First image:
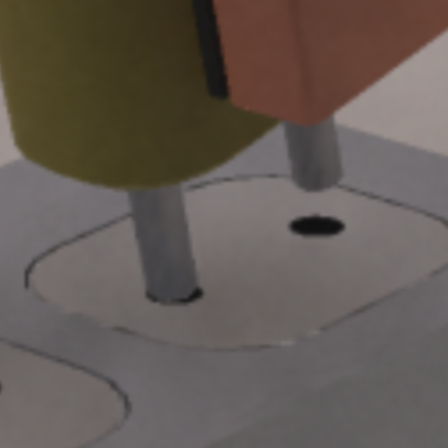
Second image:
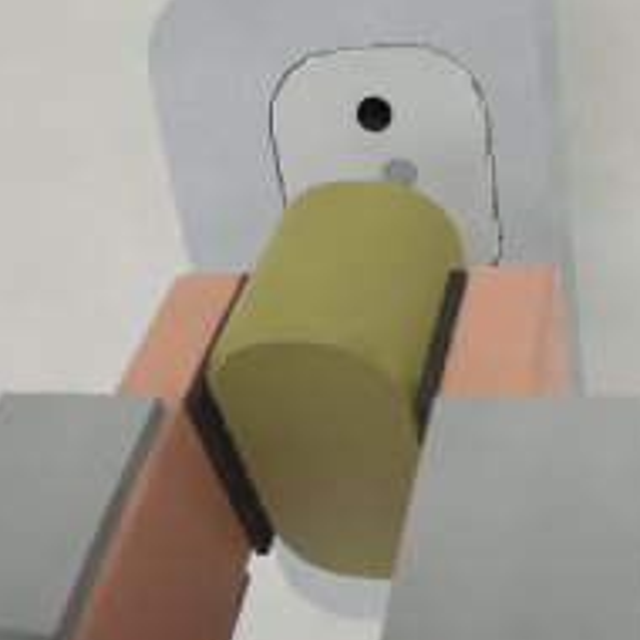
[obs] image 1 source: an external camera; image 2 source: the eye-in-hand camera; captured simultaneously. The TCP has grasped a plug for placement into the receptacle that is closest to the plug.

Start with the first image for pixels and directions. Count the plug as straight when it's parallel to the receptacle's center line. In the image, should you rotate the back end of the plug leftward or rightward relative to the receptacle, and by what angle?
Rightward, 8°
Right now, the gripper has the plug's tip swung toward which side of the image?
Right
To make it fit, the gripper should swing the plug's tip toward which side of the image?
Left
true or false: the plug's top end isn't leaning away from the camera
true
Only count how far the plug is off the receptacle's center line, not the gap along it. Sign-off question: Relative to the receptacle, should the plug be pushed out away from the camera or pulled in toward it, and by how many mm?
Out away from the camera, 7 mm
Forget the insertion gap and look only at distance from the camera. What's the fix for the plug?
Move it away from the camera.
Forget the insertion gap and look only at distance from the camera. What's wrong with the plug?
Too close to the camera.
